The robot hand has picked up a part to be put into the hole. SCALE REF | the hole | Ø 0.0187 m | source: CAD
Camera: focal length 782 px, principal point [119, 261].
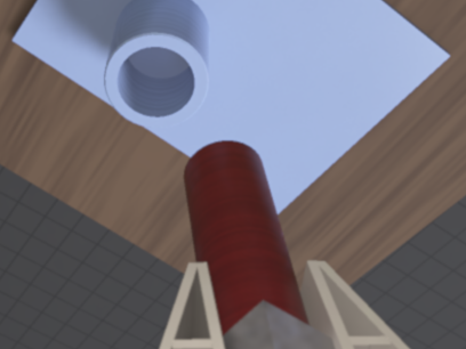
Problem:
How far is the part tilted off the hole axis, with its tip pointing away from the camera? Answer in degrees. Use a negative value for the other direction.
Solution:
0.1

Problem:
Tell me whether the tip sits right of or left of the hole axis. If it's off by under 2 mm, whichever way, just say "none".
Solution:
right

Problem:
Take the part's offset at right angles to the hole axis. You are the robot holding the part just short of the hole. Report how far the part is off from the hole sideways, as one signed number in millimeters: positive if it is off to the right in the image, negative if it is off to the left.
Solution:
+15.6 mm

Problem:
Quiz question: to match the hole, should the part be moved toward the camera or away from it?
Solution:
Away from it

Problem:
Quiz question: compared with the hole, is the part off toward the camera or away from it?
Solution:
Toward it
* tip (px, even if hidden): [222, 171]
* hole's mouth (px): [155, 83]
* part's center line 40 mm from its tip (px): [254, 315]
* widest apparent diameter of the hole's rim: 78 px
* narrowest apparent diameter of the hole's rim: 70 px
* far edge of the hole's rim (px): [154, 117]
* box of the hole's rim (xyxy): [117, 46, 194, 117]
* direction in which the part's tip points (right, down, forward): [-0.02, -0.65, 0.76]
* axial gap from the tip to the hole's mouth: 41.1 mm
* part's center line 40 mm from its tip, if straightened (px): [222, 314]
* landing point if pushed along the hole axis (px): [222, 72]
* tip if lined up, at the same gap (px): [142, 181]
